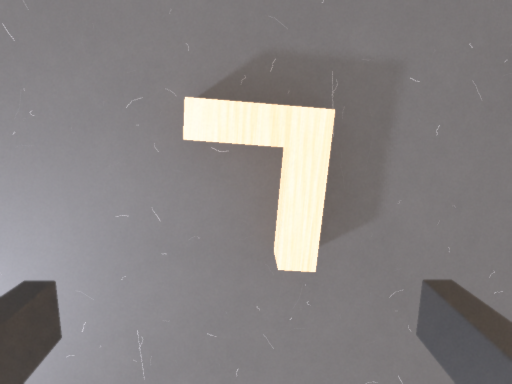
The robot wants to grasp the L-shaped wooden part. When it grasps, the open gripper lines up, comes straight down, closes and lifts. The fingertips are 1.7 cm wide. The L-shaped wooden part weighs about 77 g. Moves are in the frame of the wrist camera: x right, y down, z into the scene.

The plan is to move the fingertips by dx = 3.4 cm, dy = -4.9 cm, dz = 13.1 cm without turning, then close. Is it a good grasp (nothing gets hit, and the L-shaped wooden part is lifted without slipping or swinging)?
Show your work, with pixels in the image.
Open fingertips: (228, 164) and (378, 165)
Their height above the table: 1.7 cm
Way in: clear.
The fingers overlap it by 1.5 cm from their tips.
Width at the pads: 2.4 cm
Once gripped, the pads press on it head-on.
Weight: about 77 g
Center of mass: (277, 163), 1.6 cm horizontally from the middle of where it's gripped
The pads can hold that.
Answer: Yes
